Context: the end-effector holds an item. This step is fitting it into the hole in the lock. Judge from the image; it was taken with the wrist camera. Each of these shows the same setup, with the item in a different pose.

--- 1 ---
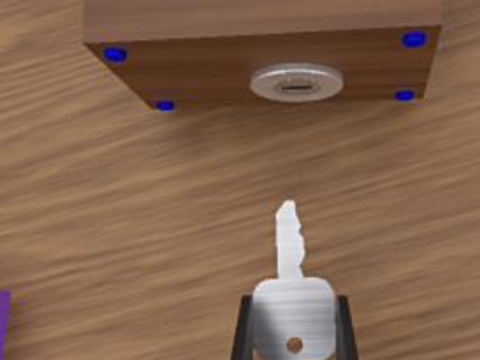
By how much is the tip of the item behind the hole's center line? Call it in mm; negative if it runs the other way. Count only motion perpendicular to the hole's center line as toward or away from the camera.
2.4
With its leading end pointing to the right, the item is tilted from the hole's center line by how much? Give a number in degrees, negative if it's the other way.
-2
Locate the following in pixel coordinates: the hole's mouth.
(296, 87)

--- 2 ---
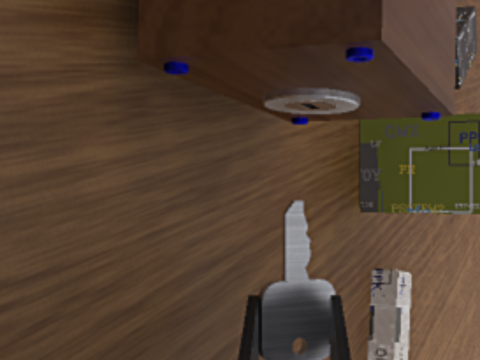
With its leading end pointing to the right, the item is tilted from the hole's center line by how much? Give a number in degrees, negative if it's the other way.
-1
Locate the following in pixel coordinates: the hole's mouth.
(310, 106)

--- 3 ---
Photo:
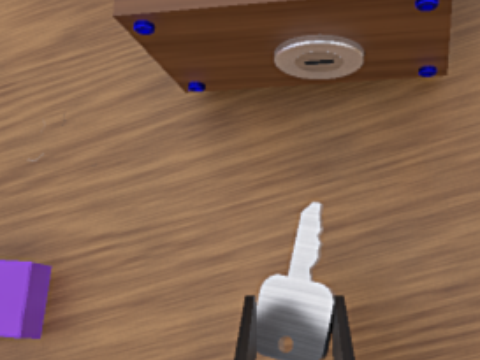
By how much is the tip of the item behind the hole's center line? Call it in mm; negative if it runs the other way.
-1.3
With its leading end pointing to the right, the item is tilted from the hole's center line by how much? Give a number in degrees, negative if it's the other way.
12
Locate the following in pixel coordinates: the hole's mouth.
(319, 62)

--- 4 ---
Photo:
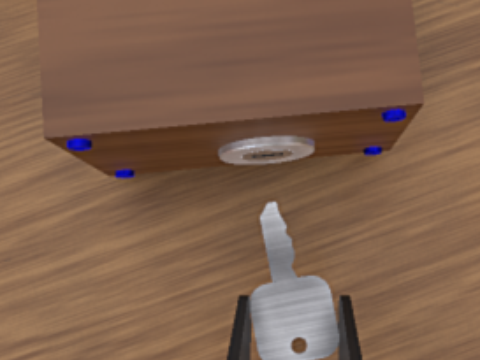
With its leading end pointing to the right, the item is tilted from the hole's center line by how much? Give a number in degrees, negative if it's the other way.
-6
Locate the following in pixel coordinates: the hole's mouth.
(267, 155)

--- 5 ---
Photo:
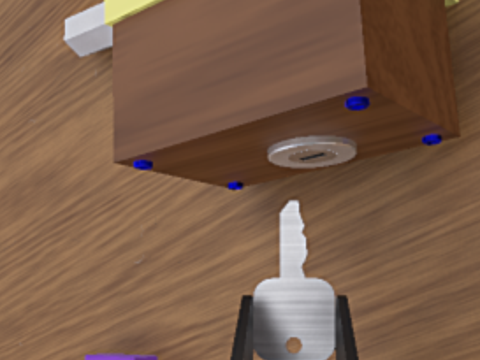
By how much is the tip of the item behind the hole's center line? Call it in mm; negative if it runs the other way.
-6.7
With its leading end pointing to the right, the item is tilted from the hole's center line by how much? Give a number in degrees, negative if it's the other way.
4
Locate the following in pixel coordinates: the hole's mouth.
(312, 156)

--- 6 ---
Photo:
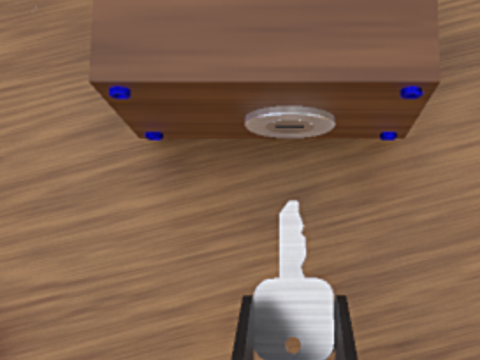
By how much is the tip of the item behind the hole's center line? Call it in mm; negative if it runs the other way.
-5.3
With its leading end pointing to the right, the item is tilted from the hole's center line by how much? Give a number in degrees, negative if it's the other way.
0
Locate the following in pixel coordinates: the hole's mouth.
(289, 126)

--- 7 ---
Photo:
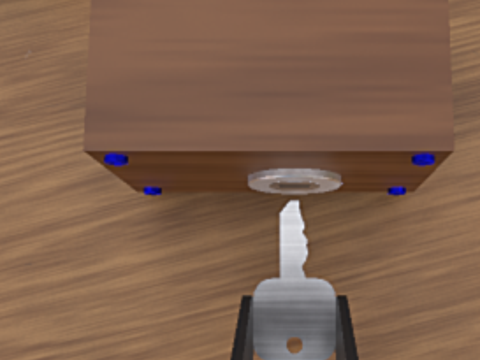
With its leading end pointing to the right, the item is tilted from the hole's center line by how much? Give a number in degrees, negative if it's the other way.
0
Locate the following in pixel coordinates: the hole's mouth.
(294, 186)

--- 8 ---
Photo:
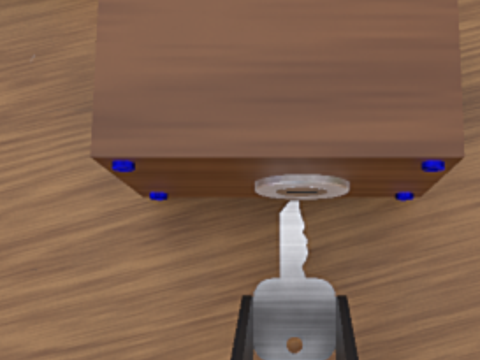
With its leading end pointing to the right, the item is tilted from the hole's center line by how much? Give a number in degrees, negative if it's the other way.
0
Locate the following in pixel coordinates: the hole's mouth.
(301, 191)
